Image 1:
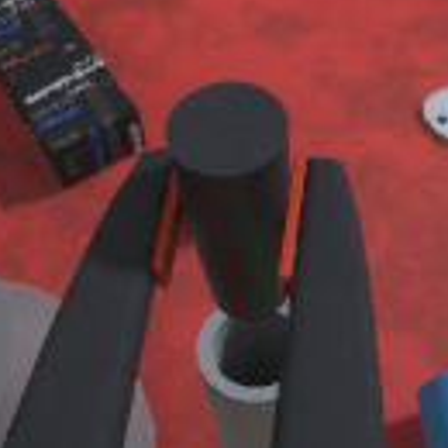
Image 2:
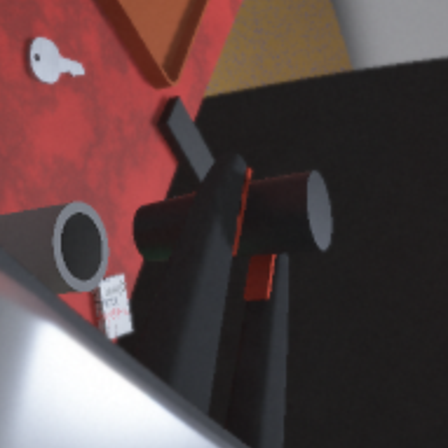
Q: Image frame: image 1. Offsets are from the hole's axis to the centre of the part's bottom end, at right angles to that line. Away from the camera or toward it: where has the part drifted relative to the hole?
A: Away from it
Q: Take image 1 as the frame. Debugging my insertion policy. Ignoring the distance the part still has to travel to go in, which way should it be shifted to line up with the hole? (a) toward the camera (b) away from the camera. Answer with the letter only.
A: a
